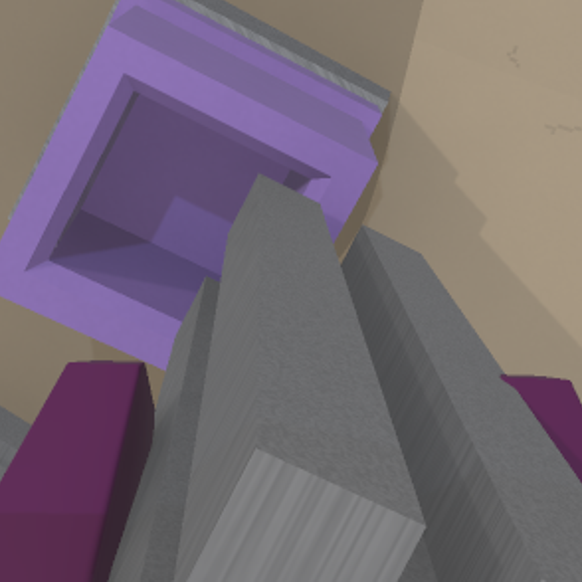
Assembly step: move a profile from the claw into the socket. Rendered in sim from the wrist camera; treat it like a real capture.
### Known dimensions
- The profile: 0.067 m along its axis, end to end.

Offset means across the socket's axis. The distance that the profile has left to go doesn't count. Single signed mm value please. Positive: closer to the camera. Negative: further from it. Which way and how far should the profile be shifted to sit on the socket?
5.5

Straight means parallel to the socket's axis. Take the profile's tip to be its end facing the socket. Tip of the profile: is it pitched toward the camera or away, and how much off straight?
Away, 7°

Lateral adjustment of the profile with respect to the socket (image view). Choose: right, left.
Left

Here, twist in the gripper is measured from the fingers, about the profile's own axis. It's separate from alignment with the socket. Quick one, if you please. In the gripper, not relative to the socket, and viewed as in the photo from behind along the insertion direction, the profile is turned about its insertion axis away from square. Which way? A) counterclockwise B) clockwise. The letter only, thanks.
B
